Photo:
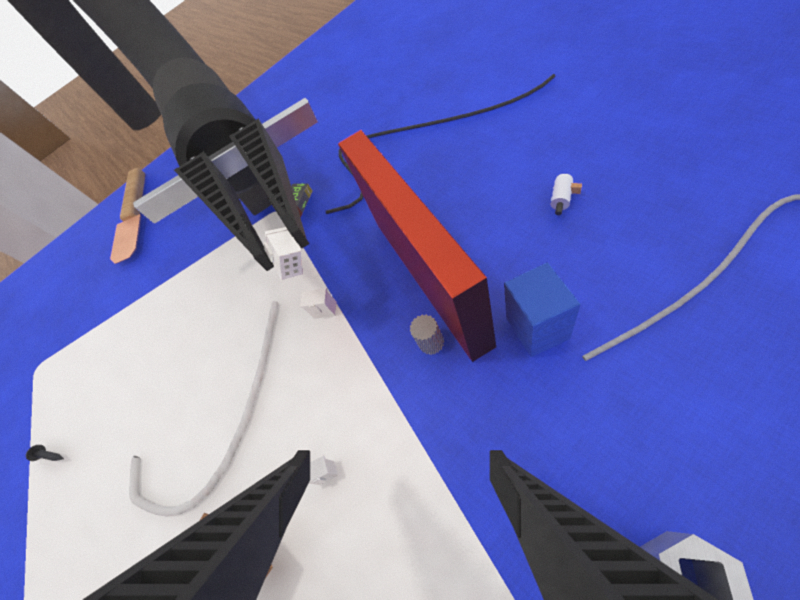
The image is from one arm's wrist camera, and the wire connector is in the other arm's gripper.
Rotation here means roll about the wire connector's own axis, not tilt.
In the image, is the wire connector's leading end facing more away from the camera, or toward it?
Toward
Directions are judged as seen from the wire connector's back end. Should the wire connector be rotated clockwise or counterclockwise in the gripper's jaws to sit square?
Clockwise
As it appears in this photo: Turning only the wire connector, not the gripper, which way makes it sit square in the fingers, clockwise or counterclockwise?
Counterclockwise
